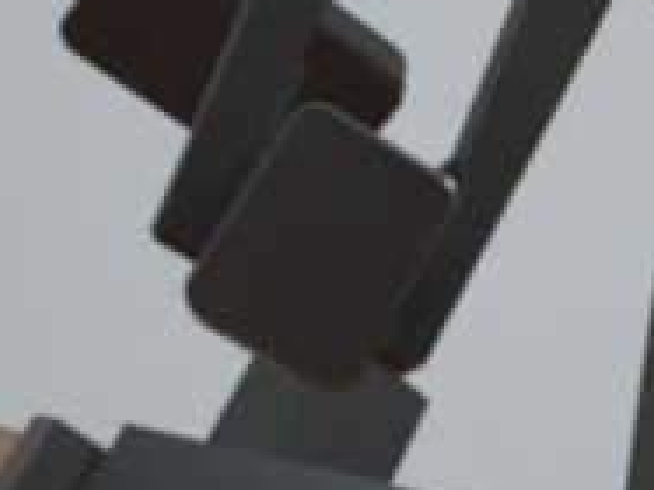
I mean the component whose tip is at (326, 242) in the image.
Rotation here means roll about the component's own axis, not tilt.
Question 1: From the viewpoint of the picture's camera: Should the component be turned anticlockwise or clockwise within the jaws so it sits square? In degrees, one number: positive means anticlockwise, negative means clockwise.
1.9
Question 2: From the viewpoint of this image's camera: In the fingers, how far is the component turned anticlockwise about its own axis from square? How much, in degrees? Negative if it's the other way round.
-1.9
